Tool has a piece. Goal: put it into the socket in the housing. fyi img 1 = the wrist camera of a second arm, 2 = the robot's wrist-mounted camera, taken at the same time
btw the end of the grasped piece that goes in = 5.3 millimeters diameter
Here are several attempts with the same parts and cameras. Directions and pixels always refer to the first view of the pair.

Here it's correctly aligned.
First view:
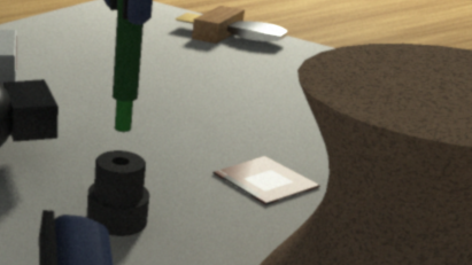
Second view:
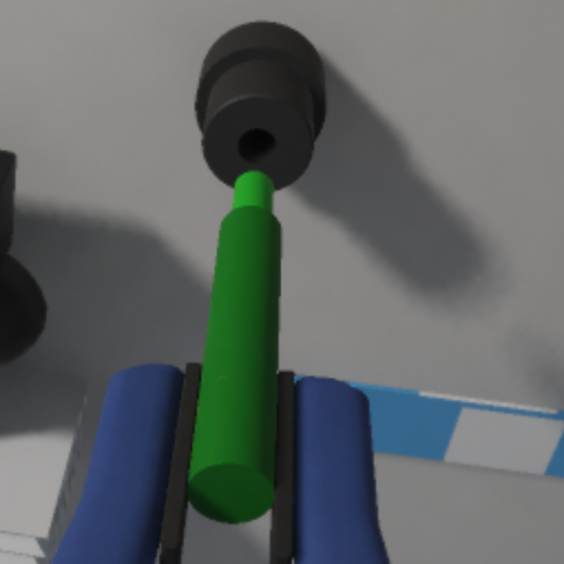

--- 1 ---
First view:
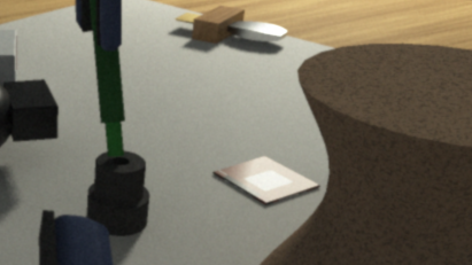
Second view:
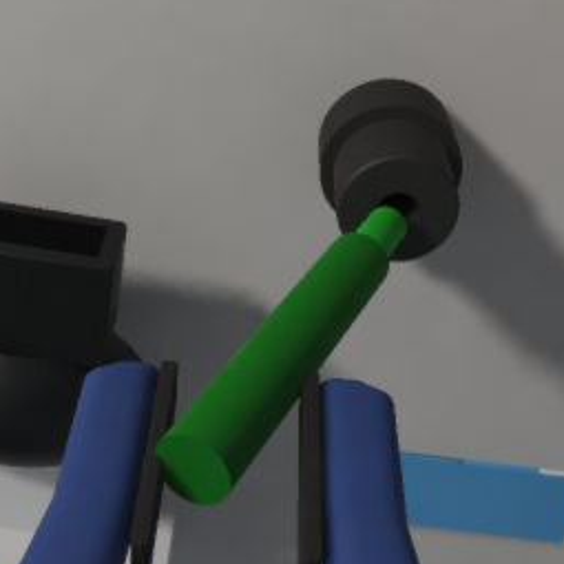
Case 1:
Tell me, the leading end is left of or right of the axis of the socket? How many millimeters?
Left, 1.6 mm

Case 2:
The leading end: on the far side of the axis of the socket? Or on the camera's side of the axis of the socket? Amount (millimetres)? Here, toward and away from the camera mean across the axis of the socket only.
Far side, 0.7 mm

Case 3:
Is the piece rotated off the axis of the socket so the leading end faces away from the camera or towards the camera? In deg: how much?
Towards, 22°

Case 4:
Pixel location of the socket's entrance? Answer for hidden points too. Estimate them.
(120, 161)

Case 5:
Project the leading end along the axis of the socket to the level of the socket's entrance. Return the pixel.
(115, 159)

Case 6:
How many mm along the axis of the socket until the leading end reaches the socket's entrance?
1.5 mm
